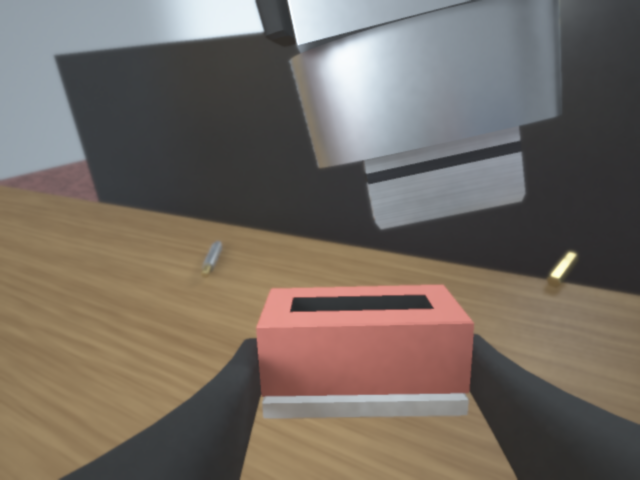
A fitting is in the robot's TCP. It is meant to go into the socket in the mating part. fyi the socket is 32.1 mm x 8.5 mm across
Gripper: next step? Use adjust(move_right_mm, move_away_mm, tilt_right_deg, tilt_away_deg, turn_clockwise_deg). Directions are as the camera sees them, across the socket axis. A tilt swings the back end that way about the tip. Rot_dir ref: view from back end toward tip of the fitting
adjust(-18.7, -7.5, 11, 1, -2)

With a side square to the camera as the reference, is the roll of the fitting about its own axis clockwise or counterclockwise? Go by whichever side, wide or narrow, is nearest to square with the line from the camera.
Counterclockwise

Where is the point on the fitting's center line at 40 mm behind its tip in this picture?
(417, 22)

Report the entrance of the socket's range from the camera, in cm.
9.2 cm

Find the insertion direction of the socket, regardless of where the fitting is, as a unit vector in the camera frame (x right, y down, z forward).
[0.03, 0.97, 0.25]

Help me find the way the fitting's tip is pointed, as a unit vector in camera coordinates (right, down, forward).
[0.22, 0.95, 0.23]

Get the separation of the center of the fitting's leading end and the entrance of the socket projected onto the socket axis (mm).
20.1 mm

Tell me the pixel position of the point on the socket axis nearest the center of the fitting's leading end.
(359, 218)

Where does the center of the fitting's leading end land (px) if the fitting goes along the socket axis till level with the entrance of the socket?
(441, 294)
